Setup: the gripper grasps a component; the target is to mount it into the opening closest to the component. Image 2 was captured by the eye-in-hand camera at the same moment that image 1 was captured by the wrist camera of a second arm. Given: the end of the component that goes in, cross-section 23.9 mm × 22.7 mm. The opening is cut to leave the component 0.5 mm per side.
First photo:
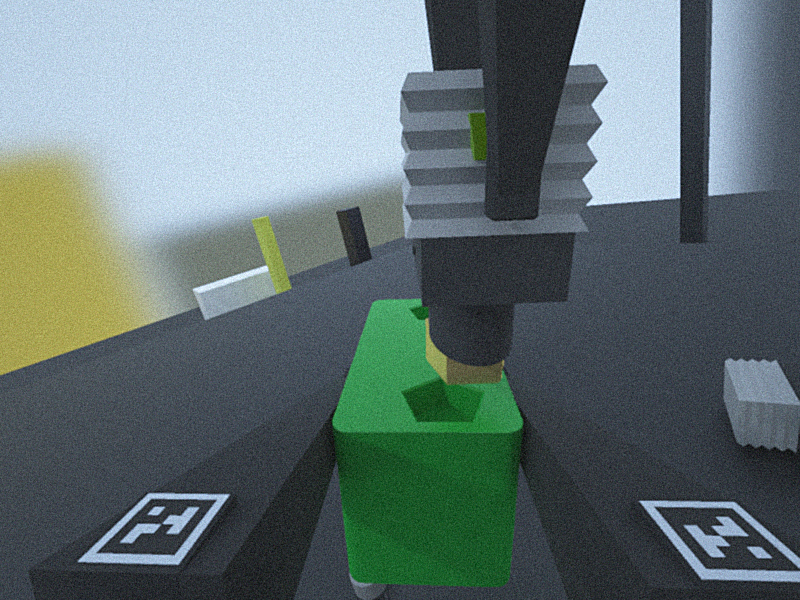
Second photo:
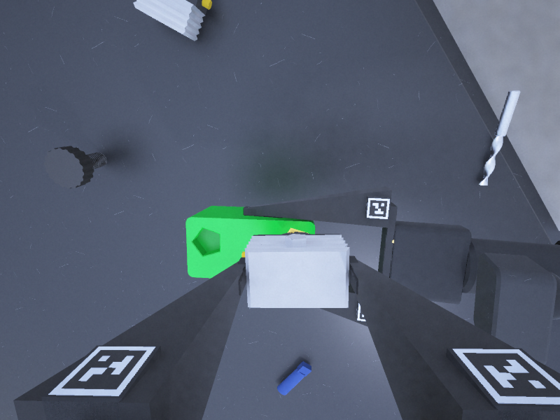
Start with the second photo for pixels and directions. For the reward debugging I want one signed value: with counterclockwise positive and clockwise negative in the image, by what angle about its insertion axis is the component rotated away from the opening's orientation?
3°
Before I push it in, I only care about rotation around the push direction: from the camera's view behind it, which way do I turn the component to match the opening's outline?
Clockwise
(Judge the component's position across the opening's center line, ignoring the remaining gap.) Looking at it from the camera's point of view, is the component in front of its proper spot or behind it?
front
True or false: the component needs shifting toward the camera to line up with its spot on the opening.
False
